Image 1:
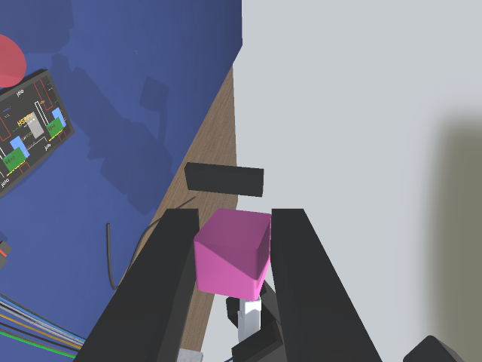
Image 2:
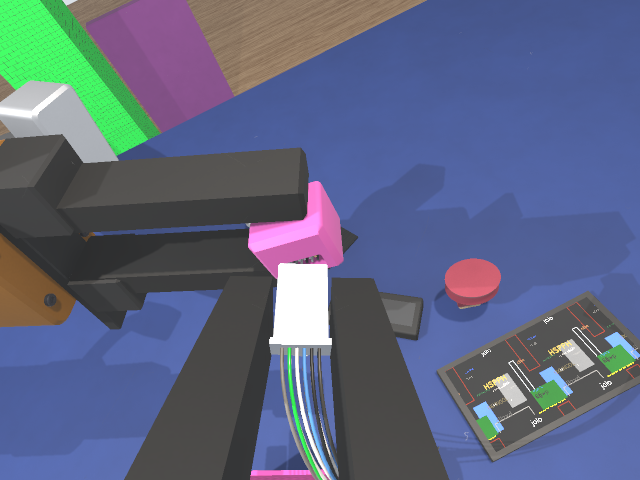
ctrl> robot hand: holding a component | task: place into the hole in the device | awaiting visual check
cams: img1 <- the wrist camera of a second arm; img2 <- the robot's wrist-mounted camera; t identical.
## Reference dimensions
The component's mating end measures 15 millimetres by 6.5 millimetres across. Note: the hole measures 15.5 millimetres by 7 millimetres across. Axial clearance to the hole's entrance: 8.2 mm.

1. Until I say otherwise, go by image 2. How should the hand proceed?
Tilt the component's rear end 2.0° to the right, pivoting on its leading end. Twist it 23.8° anticlockwise, as seen from its rear end. Move the component 9 mm away from the viewer. Then guide it straight in.
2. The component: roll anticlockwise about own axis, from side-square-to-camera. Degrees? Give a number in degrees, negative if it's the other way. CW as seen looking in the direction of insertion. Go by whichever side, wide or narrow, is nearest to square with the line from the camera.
0.8
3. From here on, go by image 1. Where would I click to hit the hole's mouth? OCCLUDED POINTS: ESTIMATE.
(226, 274)
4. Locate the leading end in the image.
(249, 289)
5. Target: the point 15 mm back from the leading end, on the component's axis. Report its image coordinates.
(249, 319)
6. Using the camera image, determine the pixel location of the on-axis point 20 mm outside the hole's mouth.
(228, 314)
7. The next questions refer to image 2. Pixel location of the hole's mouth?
(303, 265)
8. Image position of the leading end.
(303, 269)
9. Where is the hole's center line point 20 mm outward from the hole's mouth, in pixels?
(303, 317)
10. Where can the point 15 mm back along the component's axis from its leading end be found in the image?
(301, 312)
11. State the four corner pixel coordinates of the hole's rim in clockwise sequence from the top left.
(278, 265), (320, 253), (327, 265), (287, 275)
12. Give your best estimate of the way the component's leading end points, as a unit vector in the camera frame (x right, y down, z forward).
[0.00, -0.78, 0.62]
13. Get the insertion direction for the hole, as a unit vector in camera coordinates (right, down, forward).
[-0.04, -0.77, 0.64]
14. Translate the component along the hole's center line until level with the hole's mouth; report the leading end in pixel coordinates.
(302, 248)
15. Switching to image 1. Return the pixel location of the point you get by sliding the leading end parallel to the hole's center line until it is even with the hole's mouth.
(249, 272)
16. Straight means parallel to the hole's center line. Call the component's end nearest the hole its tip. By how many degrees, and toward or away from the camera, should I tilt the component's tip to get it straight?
2.1 degrees, toward the camera.
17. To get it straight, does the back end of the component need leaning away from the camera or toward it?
Away from the camera
